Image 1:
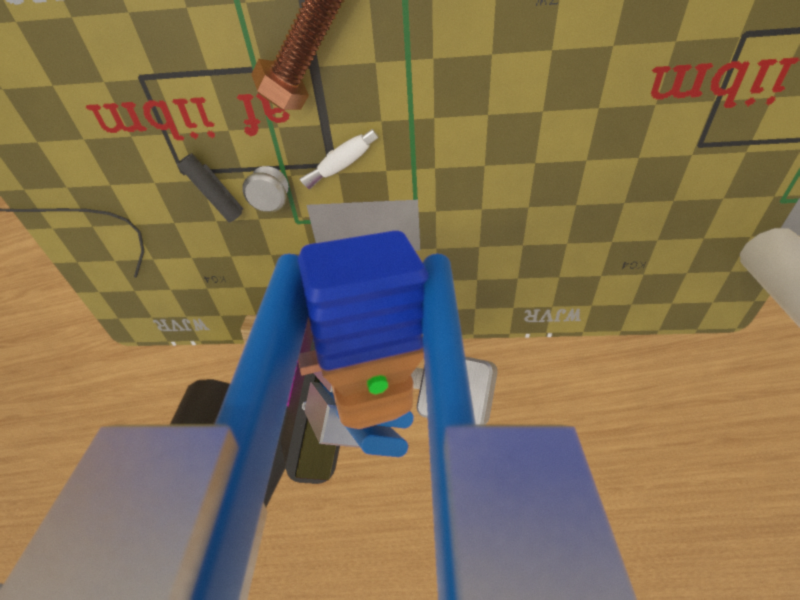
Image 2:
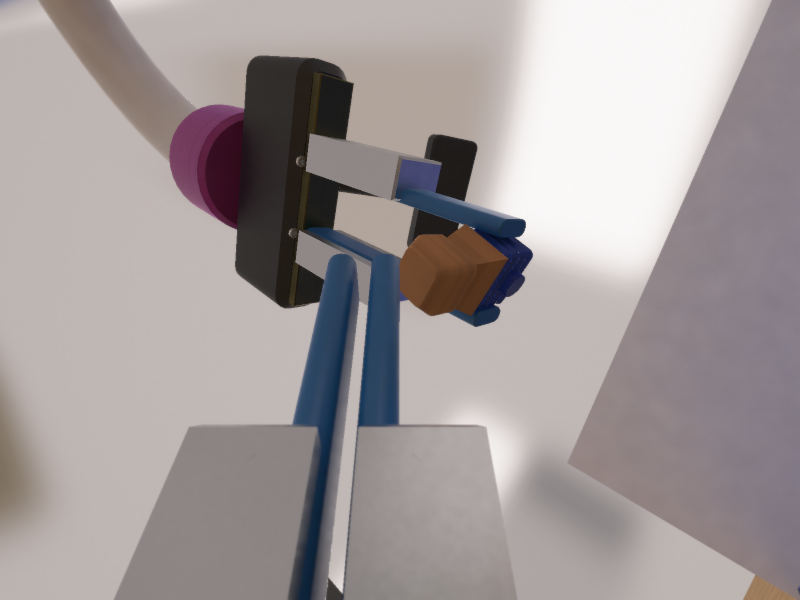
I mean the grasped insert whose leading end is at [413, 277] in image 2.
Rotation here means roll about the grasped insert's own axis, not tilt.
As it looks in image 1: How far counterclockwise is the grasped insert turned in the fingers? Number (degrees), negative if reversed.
+18
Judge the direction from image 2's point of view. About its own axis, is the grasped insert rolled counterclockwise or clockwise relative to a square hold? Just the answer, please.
Clockwise
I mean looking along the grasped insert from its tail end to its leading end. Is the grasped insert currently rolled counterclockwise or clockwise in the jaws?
Counterclockwise
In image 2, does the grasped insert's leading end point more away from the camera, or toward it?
Toward
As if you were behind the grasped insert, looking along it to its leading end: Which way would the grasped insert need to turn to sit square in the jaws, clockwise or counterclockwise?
Clockwise
